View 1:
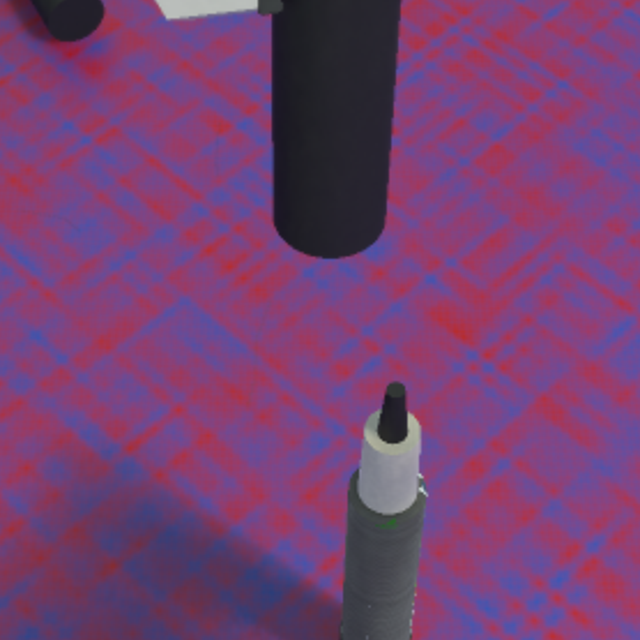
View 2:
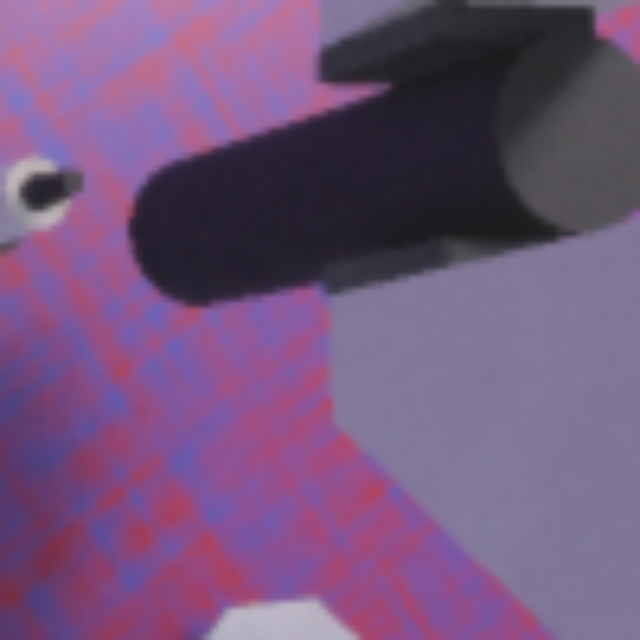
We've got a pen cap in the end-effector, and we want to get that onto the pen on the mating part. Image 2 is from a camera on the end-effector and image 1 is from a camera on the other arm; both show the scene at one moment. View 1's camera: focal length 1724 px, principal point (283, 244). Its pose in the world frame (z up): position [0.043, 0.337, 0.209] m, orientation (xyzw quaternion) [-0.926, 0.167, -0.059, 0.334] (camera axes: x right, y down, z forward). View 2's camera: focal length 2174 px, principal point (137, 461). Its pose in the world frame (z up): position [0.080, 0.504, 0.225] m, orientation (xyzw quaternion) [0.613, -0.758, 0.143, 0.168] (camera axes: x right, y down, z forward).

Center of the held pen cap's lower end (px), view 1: (329, 217)
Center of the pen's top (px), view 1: (395, 389)
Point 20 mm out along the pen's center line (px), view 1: (406, 268)
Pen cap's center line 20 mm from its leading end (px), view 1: (334, 57)
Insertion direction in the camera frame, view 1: [0.00, 0.64, 0.77]
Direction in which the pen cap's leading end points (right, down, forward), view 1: [0.00, 0.66, 0.76]
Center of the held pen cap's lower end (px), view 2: (194, 233)
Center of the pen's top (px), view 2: (73, 181)
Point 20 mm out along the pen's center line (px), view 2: (183, 147)
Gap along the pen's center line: 26.0 mm
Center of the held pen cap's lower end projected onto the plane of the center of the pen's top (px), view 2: (49, 266)
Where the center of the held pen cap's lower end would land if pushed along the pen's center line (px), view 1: (324, 380)
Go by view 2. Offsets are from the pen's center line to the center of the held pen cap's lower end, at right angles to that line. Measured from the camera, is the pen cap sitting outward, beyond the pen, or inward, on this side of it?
Inward
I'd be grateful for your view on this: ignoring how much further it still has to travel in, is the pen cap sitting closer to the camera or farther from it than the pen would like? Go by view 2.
closer
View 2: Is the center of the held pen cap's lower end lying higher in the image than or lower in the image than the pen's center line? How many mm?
Lower, 6.2 mm
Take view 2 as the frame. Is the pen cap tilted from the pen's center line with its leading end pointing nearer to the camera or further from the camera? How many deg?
Further, 1°
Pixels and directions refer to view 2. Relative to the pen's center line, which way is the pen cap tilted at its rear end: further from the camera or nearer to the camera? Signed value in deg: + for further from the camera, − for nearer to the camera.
-1
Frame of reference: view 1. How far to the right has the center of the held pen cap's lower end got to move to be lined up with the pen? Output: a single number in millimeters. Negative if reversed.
+7.4
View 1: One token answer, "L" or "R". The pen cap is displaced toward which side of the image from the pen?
L
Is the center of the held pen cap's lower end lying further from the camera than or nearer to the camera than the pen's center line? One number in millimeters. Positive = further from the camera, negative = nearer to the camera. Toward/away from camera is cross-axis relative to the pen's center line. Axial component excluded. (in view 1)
+0.6
